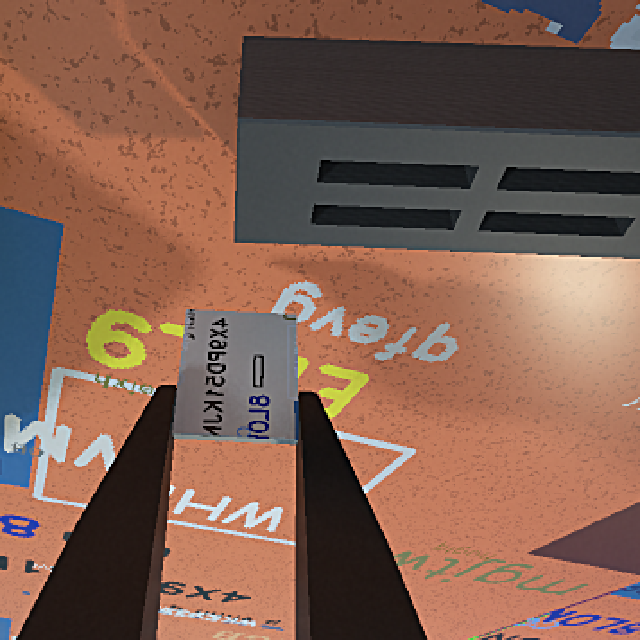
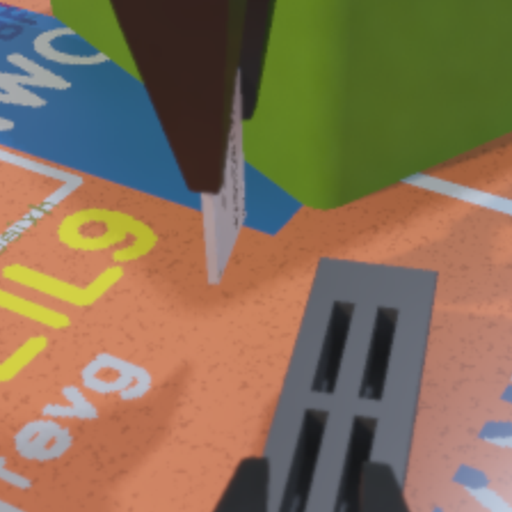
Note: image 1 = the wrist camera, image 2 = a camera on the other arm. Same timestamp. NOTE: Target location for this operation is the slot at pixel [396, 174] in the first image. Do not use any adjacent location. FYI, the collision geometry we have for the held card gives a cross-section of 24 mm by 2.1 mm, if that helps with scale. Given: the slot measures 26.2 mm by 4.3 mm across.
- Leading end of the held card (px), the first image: (241, 314)
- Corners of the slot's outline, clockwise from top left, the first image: (320, 160), (479, 166), (470, 188), (317, 182)
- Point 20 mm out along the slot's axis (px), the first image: (409, 257)
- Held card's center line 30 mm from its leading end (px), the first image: (235, 430)
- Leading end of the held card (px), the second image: (227, 249)
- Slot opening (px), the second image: (379, 351)
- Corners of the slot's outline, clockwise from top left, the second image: (377, 306), (399, 308), (381, 400), (357, 397)
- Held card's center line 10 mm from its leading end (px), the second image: (225, 206)
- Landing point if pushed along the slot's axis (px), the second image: (227, 249)
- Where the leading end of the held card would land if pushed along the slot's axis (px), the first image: (241, 313)
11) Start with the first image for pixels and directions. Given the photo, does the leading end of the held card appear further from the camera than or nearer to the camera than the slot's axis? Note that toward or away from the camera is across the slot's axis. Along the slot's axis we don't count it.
Further
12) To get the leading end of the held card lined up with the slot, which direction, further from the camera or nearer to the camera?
Nearer
